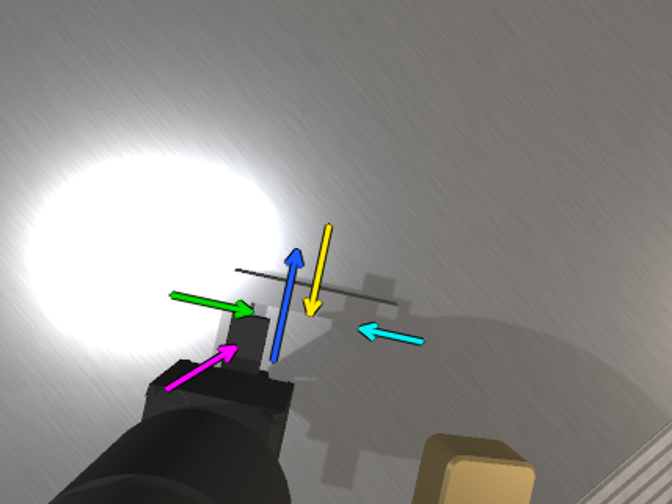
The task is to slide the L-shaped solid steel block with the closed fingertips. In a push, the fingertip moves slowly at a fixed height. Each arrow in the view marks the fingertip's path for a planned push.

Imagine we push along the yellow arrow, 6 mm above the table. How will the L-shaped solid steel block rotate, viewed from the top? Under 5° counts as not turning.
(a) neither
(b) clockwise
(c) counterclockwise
b
